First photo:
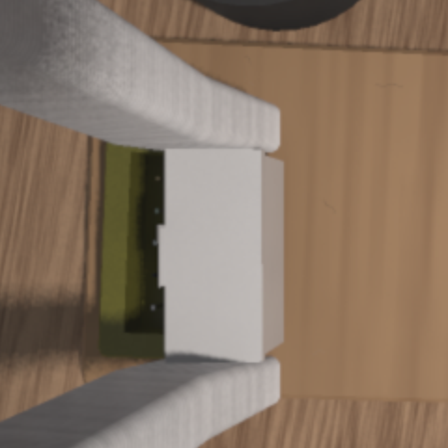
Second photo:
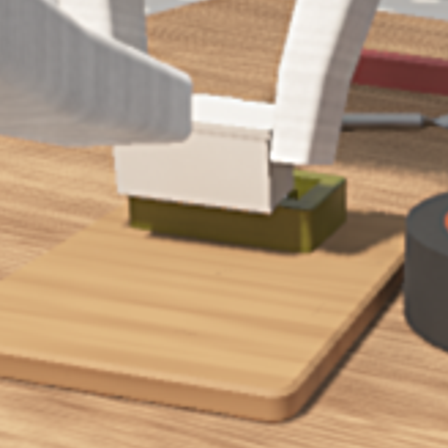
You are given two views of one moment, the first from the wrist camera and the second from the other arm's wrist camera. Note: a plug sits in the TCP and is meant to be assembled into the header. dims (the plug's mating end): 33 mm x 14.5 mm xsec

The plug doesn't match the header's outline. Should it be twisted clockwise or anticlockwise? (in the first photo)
clockwise

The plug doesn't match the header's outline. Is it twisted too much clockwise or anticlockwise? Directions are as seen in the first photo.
anticlockwise

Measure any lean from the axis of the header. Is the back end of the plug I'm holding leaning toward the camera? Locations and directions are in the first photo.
Yes.

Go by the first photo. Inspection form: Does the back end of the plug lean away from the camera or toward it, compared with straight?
The back end leans 3° toward the camera.

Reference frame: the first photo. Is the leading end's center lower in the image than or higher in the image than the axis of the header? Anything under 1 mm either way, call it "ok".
lower

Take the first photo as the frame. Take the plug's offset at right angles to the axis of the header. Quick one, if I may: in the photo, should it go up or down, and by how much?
Up, 3 mm

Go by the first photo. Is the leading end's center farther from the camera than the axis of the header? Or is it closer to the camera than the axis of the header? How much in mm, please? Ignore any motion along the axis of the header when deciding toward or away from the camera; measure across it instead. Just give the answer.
closer, 14 mm
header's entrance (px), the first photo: (168,243)
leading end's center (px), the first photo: (243,251)
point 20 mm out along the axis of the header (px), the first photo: (117,247)
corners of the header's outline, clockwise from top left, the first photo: (130,151), (213,155), (206,335), (123,333)
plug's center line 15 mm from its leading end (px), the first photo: (219,255)
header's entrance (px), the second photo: (239,179)
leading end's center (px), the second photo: (207,191)
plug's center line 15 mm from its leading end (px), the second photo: (203,123)
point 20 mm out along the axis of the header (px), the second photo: (237,92)
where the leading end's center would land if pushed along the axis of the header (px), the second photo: (208,199)
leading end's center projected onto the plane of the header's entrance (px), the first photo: (246,251)
